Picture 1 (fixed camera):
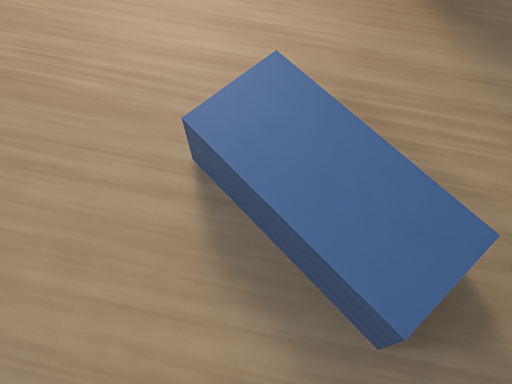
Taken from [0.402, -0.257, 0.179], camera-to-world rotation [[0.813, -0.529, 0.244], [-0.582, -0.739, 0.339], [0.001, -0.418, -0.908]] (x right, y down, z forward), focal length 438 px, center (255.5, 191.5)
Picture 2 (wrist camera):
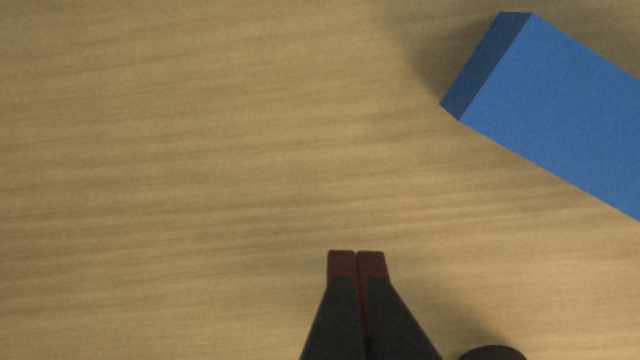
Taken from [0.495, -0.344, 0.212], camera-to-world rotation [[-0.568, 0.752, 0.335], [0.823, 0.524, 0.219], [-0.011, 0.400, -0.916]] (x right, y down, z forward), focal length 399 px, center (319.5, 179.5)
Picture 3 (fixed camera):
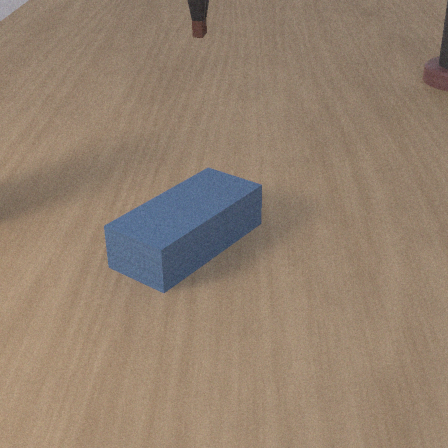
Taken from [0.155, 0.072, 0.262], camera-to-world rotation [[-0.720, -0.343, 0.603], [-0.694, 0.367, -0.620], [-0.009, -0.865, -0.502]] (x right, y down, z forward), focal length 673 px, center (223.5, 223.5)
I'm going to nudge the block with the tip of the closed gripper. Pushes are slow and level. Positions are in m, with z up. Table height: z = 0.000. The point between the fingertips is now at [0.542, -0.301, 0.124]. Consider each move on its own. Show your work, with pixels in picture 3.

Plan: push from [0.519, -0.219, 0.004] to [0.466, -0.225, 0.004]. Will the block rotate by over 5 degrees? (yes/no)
Center of mass: [188, 224]
Path: [149, 213] to [202, 234]
Looking along the push, its line passes 0.012 m left of the center of mass.
Pushing on the left turns it clockwise.
Answer: yes

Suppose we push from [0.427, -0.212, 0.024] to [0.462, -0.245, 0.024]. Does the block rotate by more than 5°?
Center of mass: [188, 224]
Path: [228, 236] to [225, 202]
Looking along the push, its line passes 0.028 m right of the center of mass.
Pushing on the right turns it counterclockwise.
Answer: Yes

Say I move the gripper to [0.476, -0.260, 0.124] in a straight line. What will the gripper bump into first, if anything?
Path of the gripper's tip: [199, 35] to [223, 63]
Height above the table: 0.124 m to 0.124 m
Nothing is in the way.
Answer: Nothing

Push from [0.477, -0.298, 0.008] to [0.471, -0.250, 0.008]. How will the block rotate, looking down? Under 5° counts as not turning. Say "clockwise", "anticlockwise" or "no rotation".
Center of mass: [188, 224]
Path: [256, 192] to [220, 215]
Looking along the push, its line passes 0.001 m left of the center of mass.
That leaves almost no lever to turn it.
Answer: no rotation

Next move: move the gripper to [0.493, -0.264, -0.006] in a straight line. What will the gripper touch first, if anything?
Path of the gripper's tip: [199, 35] to [213, 215]
Height above the table: 0.124 m to -0.006 m
After 0.111 m, a finger hits the block at [208, 167].
Answer: The block
